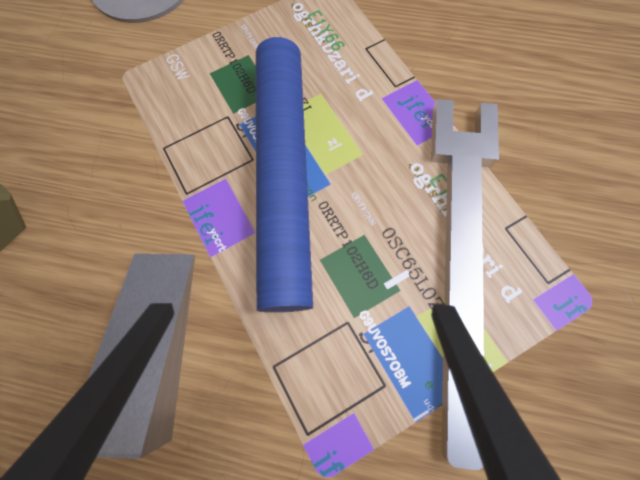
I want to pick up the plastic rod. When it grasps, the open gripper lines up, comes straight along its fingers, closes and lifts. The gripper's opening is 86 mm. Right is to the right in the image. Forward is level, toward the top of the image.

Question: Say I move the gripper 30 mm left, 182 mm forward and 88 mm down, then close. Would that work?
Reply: No

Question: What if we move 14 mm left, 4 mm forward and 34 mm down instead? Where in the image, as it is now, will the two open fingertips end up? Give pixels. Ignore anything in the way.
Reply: (175, 308) and (375, 309)

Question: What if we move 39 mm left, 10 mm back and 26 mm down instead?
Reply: (100, 340) and (315, 342)
